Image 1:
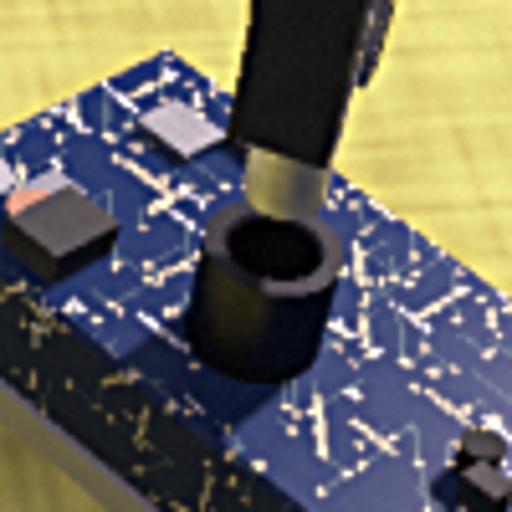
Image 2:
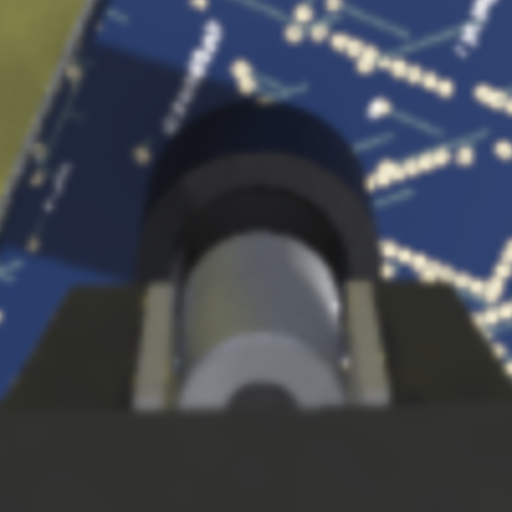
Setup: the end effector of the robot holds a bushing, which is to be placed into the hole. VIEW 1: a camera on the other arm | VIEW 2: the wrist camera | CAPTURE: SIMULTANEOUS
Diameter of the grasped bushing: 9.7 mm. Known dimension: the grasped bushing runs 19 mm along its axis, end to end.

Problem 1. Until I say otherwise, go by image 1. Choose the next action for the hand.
It's lined up and straight, so slide it straight in.
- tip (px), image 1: (283, 192)
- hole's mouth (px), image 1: (274, 246)
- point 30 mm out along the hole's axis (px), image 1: (325, 40)
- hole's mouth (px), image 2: (259, 271)
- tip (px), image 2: (259, 305)
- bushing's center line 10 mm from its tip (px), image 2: (261, 362)
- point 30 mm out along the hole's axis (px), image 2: (262, 449)
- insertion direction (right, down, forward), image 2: [0.00, -0.28, 0.96]
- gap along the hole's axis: 8.1 mm
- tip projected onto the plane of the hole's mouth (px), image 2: (259, 265)
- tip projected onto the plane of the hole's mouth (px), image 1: (270, 245)
